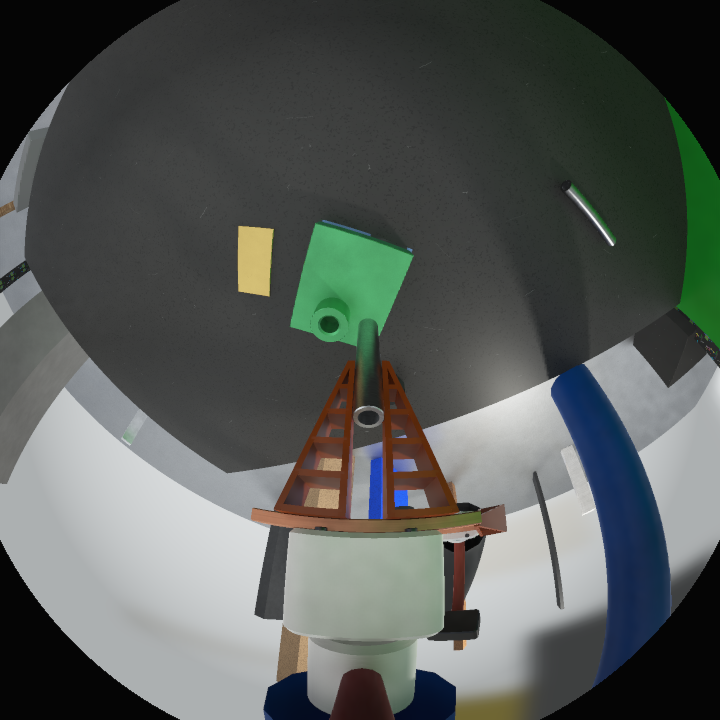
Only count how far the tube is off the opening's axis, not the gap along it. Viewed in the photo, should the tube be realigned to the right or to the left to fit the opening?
Left
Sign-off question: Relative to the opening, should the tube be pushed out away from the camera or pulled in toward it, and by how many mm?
Out away from the camera, 9 mm
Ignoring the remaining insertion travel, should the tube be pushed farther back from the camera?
Yes.
